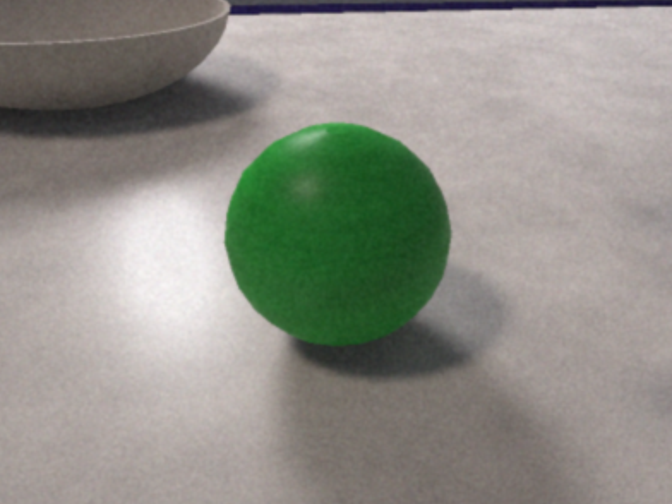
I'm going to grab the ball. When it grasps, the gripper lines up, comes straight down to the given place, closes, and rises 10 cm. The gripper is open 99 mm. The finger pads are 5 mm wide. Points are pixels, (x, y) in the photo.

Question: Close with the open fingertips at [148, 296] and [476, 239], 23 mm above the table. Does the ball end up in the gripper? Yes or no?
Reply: Yes
